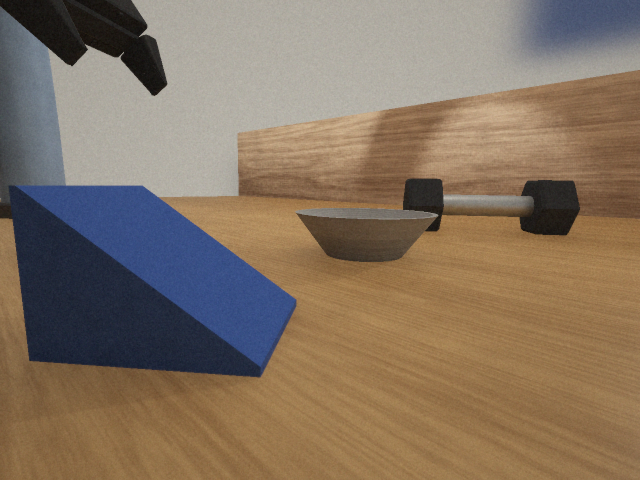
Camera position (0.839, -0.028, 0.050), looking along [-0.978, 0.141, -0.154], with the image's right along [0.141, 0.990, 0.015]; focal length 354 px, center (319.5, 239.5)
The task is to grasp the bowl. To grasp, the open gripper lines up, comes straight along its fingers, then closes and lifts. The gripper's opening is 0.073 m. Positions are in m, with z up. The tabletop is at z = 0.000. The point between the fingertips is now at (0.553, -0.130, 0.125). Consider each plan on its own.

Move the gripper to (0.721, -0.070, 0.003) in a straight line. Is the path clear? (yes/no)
no

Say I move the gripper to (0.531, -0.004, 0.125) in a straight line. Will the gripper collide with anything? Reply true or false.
false

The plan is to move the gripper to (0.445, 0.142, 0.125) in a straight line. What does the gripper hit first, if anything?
Nothing
